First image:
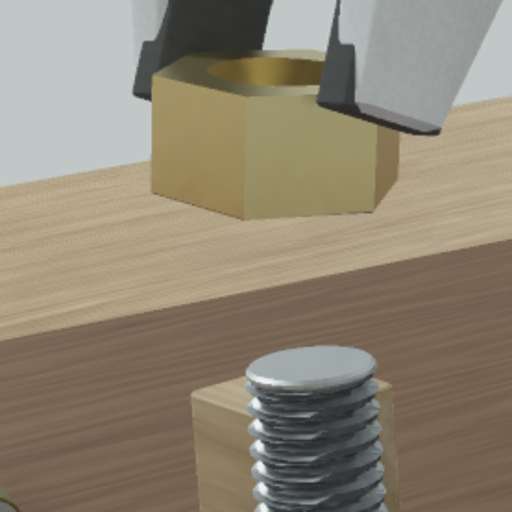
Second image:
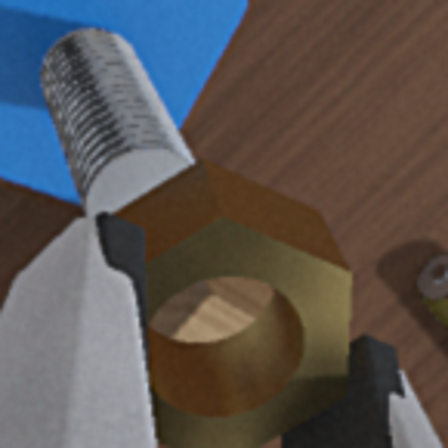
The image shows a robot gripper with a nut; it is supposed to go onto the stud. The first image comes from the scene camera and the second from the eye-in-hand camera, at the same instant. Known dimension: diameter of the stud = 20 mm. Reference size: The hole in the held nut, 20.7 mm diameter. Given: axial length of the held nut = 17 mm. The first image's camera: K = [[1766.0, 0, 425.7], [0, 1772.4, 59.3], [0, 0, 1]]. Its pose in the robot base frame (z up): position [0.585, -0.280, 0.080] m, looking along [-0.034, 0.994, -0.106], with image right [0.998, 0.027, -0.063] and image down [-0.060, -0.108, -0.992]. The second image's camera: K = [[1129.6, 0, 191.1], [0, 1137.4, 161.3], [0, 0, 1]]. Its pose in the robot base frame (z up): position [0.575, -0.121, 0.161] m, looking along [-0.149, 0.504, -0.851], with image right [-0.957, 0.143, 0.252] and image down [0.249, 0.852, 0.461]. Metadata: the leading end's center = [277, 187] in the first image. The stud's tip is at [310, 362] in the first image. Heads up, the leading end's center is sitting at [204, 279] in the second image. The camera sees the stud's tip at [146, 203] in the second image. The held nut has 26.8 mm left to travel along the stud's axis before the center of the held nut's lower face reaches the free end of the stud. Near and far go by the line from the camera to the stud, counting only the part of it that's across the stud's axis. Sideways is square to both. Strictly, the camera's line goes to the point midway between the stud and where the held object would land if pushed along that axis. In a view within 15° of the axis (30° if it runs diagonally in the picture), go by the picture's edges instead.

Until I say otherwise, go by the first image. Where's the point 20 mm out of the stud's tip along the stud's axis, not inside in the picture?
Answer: [300, 229]
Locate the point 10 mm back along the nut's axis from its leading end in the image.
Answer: [279, 119]
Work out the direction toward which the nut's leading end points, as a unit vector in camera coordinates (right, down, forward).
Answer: [-0.04, 0.98, 0.19]
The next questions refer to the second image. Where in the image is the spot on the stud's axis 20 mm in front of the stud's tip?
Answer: [176, 271]
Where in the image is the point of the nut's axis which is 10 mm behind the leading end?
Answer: [215, 318]
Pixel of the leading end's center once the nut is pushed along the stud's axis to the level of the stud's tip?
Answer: [159, 185]
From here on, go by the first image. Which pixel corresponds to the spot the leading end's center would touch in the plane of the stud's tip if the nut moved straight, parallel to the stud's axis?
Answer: [290, 368]
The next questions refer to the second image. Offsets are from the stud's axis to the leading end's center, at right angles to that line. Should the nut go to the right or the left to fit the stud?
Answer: It should go to the left.
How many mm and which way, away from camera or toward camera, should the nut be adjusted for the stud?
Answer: 2 mm away from the camera.
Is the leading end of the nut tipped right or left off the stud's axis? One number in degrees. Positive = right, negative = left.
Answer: 5
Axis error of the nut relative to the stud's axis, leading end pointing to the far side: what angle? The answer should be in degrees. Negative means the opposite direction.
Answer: 6
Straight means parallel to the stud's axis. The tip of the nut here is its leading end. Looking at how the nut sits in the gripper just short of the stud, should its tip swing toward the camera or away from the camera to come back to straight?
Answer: Its tip should swing 6° toward the camera.
